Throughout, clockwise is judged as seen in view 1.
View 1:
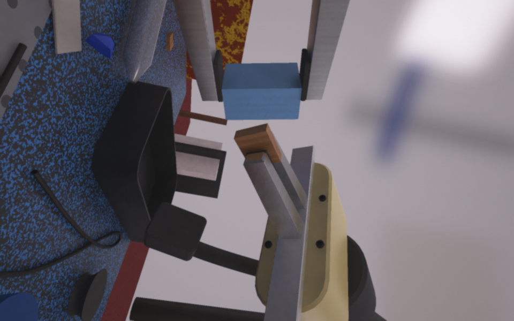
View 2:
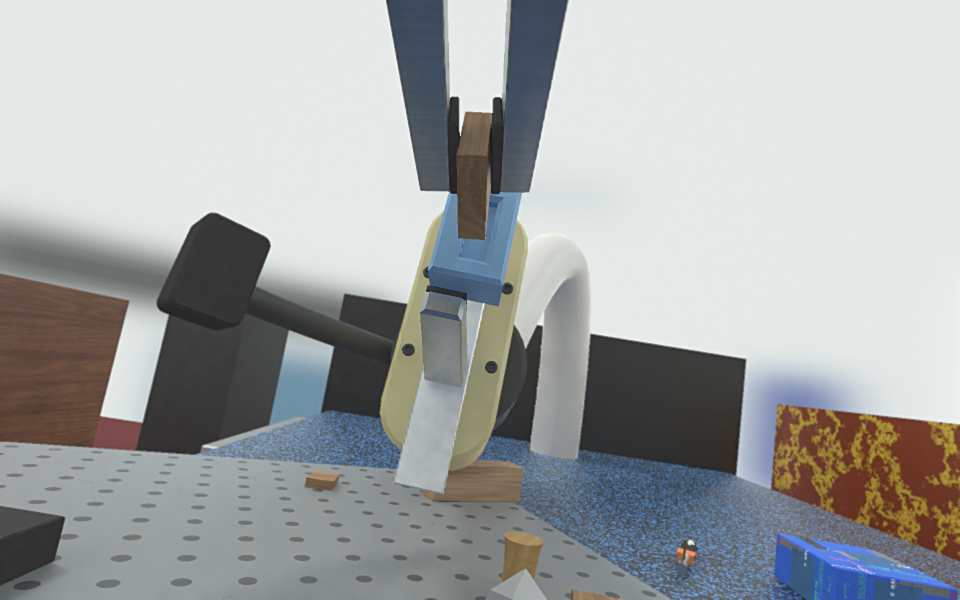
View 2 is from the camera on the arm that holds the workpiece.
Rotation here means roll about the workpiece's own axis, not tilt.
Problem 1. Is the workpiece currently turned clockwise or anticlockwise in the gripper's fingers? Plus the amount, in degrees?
4.3° anticlockwise

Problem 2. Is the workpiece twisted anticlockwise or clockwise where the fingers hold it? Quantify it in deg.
4.3° anticlockwise
